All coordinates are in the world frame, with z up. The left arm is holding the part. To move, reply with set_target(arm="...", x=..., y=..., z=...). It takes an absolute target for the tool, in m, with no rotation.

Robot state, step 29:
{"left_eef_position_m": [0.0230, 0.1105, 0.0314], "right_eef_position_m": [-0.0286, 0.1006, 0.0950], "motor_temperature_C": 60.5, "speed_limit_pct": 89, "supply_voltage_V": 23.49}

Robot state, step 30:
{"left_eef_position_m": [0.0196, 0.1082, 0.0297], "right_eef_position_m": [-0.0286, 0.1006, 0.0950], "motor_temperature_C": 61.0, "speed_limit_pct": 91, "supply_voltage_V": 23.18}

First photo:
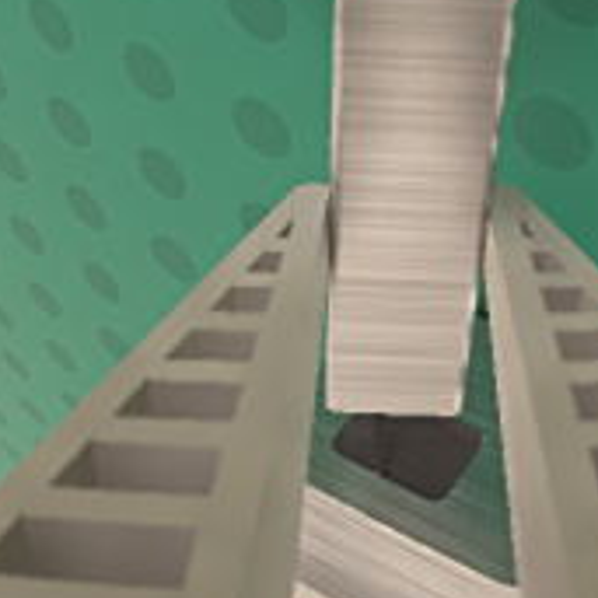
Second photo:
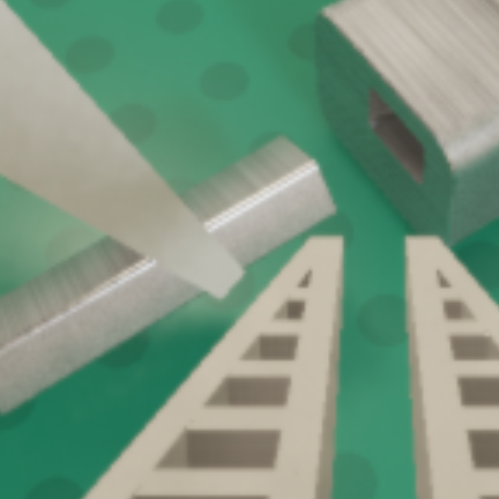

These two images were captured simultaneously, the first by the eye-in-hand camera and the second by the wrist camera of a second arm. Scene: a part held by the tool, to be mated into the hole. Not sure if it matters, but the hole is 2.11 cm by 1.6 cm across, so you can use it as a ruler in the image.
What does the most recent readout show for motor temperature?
61.0 C
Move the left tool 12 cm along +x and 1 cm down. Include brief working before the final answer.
Now at [0.0196, 0.1082, 0.0297]
Move by [0.1200, 0.0000, -0.0100]
x: 0.0196 + 0.1200 = 0.1396
y: 0.1082 + 0.0000 = 0.1082
z: 0.0297 - 0.0100 = 0.0197
So: set_target(arm="left", x=0.1396, y=0.1082, z=0.0197)
